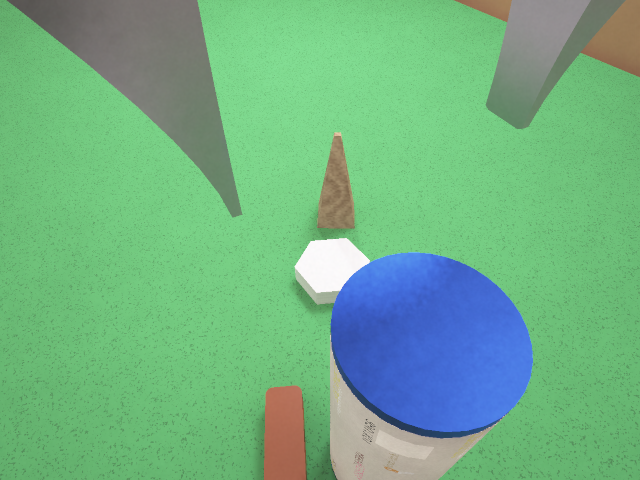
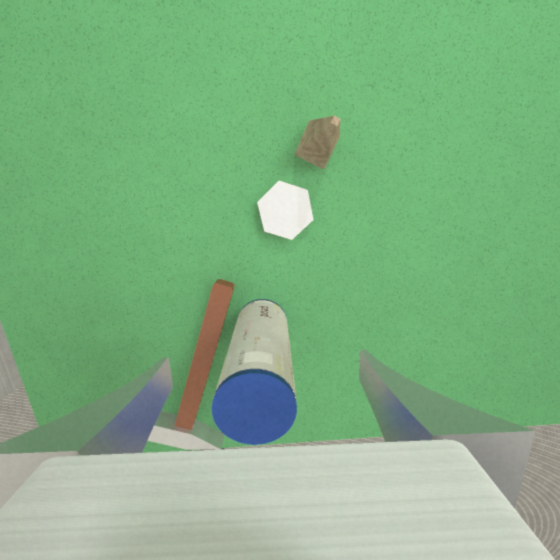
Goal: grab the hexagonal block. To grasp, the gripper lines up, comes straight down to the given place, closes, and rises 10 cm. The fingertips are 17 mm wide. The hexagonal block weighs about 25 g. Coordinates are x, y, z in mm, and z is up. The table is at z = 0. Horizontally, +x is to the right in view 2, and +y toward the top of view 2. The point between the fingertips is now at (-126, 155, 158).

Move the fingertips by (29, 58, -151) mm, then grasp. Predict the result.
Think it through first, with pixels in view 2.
Open fingertips: (250, 226) and (346, 223)
Their height above the table: 7 mm
Way in: clear.
The fingers overlap it by 7 mm from their tips.
Width at the pads: 48 mm
Once gripped, the pads press on it about 5° from head-on.
Weight: about 25 g
Center of mass: (285, 210), 14 mm horizontally from the middle of where it's gripped
The pads can hold that.
Answer: It's held firmly, and lifts cleanly.
